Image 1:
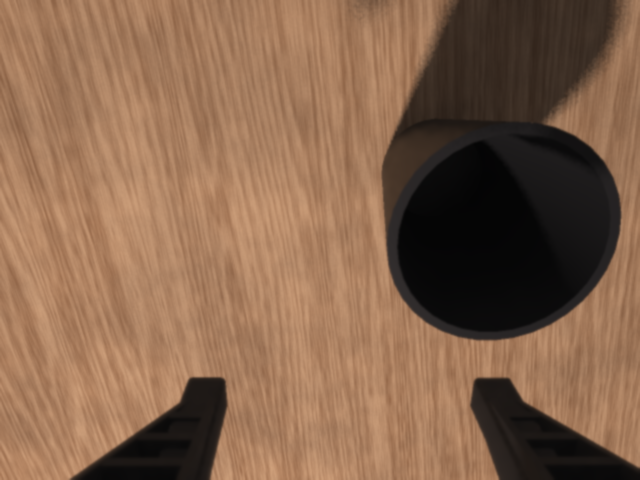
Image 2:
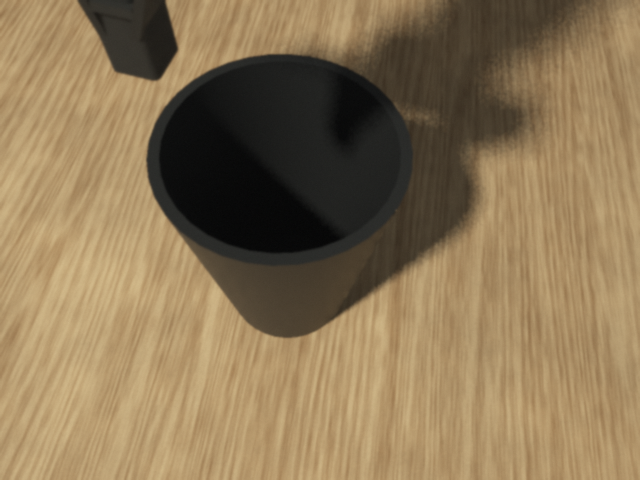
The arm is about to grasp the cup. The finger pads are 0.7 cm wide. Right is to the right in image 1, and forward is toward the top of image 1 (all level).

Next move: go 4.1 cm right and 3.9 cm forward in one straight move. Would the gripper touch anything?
No.
